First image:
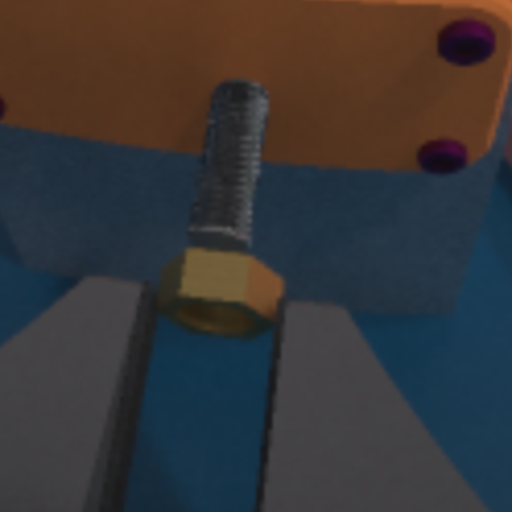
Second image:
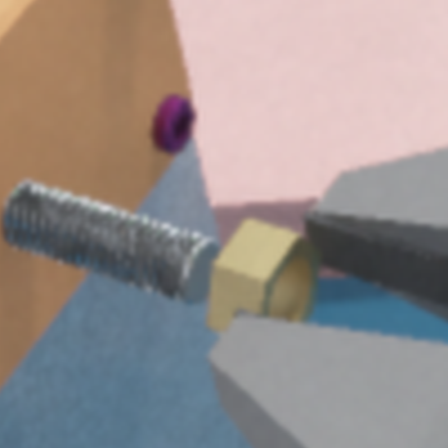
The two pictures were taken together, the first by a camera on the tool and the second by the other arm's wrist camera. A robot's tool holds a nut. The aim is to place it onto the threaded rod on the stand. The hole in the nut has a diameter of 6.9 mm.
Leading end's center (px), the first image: (222, 271)
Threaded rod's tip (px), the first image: (217, 243)
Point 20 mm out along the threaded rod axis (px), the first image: (187, 438)
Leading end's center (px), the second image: (237, 279)
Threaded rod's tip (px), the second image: (203, 273)
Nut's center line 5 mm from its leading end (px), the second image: (289, 296)
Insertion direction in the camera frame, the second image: [-0.91, -0.30, 0.30]
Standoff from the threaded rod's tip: 2.7 mm
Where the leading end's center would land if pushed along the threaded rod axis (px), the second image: (209, 270)
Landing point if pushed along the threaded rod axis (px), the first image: (226, 246)
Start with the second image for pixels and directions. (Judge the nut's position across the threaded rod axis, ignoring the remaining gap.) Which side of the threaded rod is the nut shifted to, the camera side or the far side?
The far side, 0.9 mm.
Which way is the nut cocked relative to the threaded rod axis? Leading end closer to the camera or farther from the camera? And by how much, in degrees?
0.0°
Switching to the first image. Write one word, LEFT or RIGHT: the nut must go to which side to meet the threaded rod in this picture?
LEFT
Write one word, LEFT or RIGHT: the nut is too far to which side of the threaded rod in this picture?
RIGHT
